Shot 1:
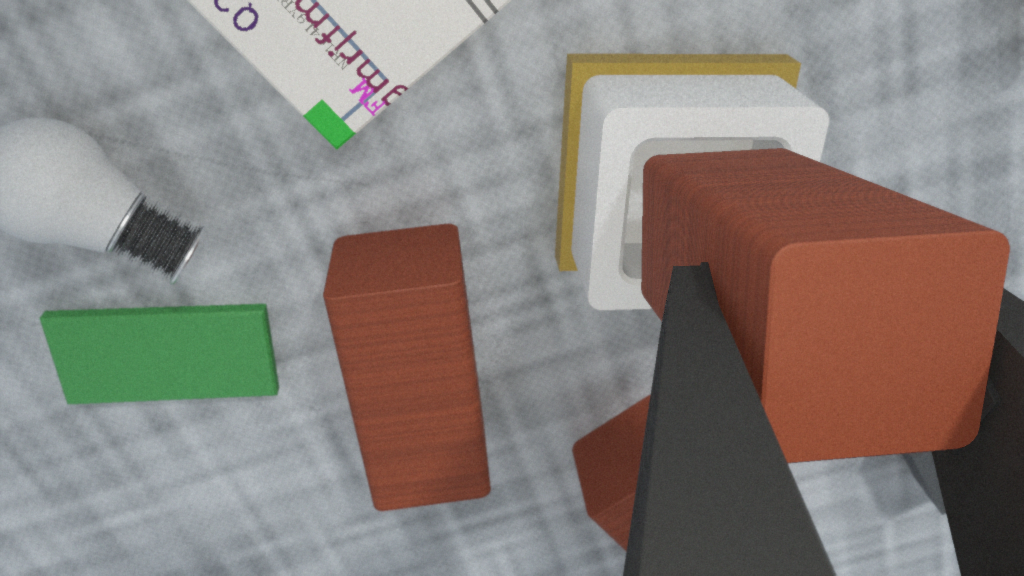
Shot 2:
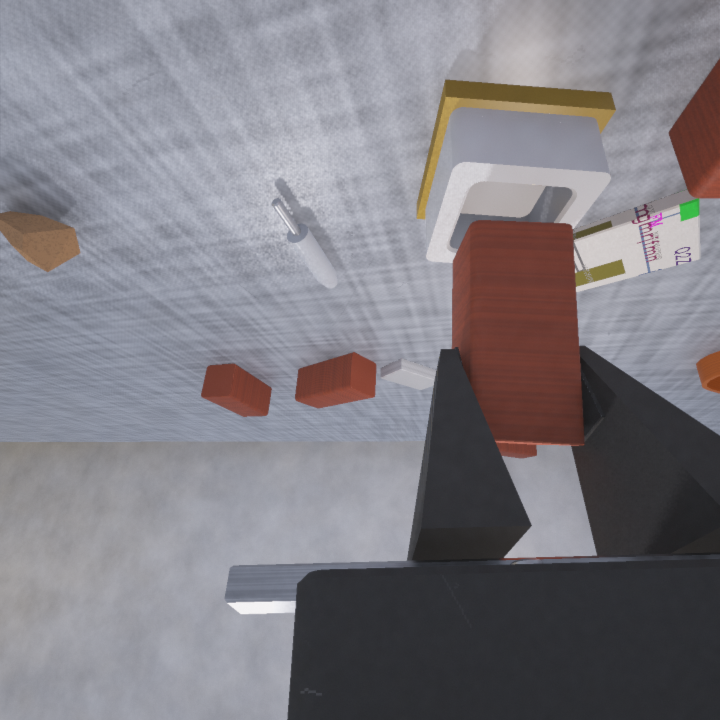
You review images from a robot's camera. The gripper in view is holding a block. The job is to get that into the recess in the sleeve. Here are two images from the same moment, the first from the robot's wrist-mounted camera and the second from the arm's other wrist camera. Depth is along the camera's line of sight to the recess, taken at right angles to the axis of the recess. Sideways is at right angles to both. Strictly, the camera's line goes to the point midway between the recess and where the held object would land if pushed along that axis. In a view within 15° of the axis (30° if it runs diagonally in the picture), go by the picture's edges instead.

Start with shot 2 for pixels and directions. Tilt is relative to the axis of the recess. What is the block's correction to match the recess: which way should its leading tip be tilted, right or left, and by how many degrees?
Left, 4.2 degrees
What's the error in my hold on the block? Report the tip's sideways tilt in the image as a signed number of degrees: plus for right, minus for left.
4.2°
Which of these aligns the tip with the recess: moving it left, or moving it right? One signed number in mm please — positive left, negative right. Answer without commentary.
-0.4
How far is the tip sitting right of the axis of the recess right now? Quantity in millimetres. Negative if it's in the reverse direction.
-0.4
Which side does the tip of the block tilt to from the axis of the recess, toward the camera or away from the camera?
toward
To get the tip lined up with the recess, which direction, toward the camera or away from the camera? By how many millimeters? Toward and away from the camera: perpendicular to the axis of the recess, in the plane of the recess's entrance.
toward, 0.9 mm
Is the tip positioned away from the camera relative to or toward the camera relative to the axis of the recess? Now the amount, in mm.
away, 0.9 mm
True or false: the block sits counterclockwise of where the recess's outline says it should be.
True.
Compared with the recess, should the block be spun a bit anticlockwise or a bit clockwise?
clockwise
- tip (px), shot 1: (715, 226)
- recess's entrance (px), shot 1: (703, 214)
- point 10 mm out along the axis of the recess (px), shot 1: (719, 238)
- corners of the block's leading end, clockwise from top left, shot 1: (642, 155), (794, 146), (783, 292), (640, 302)
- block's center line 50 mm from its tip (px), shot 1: (851, 329)
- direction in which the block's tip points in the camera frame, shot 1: [-0.09, -0.32, 0.94]
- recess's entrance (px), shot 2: (505, 223)
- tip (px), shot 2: (506, 245)
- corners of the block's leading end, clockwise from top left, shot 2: (472, 218), (576, 222), (534, 267), (450, 263)
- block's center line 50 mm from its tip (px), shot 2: (509, 415)
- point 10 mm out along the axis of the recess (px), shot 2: (508, 251)
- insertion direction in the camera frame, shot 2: [0.06, -0.92, 0.39]
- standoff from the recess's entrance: 7.3 mm
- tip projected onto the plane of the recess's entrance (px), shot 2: (504, 226)
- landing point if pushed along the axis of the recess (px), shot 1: (703, 209)
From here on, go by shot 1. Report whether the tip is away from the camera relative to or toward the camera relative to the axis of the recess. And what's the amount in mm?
toward, 0.8 mm
